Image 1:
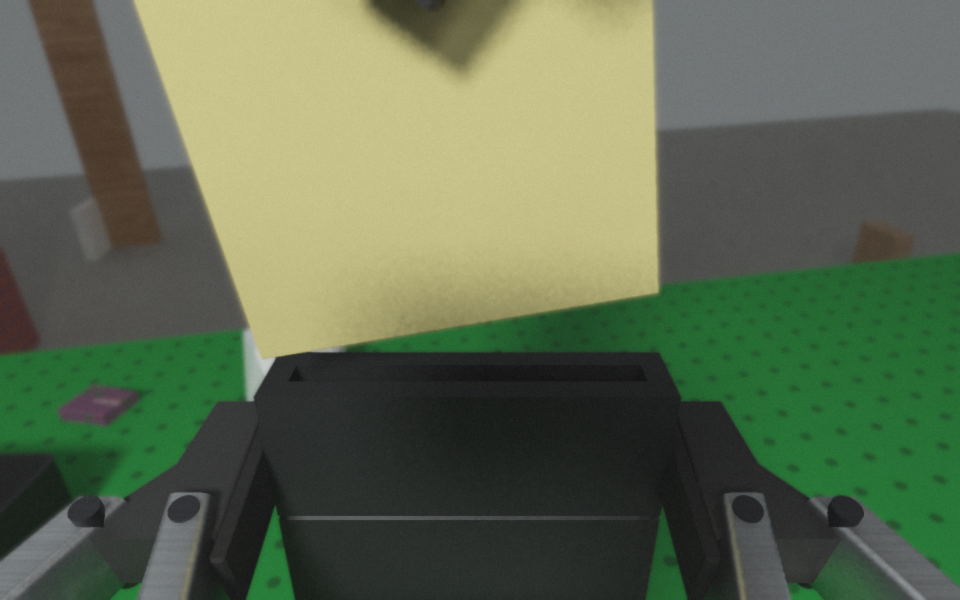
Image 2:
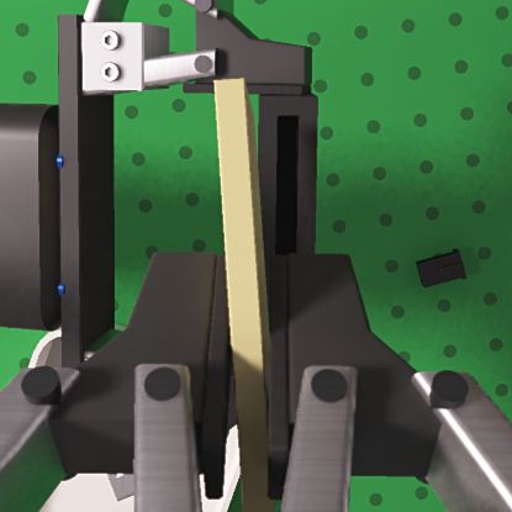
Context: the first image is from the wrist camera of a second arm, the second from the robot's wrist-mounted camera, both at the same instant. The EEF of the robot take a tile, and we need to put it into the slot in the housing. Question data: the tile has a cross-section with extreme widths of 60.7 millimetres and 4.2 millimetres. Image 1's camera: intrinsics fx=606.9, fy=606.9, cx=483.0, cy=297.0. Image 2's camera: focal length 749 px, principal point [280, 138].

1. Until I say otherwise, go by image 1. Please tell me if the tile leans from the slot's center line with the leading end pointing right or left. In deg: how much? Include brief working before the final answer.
Leading end at [460, 320]
30 mm back along its center line: [424, 123]
If it were straight, that would be at [456, 121]
The difference has a component of 32.3 px left
At about 7.56 px/mm, that's 32.3 / 7.56 = 4.3 mm
Its tail end leans asin(4.3 / 30) = 8° that way, so its leading end points right
=> 8 degrees right
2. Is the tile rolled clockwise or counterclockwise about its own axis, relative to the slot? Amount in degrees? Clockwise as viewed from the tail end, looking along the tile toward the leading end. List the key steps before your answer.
Across its leading end, its midline runs from [265, 353] to [653, 288]
Matched to the slot, that would run from [269, 344] to [658, 295]
So it's rolled about 5° counterclockwise
=> 5 degrees counterclockwise
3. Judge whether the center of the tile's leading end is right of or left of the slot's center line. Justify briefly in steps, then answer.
Leading end at [460, 320], slot at [468, 373]
Gap along the axis ≈ 14.4 mm
Pushed straight in, it lands at [461, 397]
Its miss has a component of 6.9 px left
Scale that way ≈ 5.88 px/mm
Offset = 6.9 / 5.88 = 1.2 mm
=> Left
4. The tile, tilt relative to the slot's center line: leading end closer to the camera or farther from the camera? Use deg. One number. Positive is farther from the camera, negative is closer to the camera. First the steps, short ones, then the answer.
If it were straight, the tile would be seen about 61° from end-on
It's seen about 63° from end-on
Its tail end leans 63 - 61 = 2° farther from the camera, so its leading end points closer to the camera
=> -2
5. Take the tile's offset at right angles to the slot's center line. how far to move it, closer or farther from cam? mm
farther, 7.1 mm
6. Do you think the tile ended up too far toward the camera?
Yes
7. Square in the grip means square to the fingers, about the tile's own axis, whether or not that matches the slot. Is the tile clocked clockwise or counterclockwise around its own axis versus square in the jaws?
Counterclockwise
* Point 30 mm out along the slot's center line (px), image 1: [466, 208]
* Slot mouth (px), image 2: [286, 243]
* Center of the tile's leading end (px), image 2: [254, 254]
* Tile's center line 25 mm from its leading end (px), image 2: [251, 267]
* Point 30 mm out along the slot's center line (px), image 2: [287, 277]
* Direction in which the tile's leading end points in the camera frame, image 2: [-0.01, 0.05, 1.00]
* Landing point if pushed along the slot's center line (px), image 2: [256, 239]
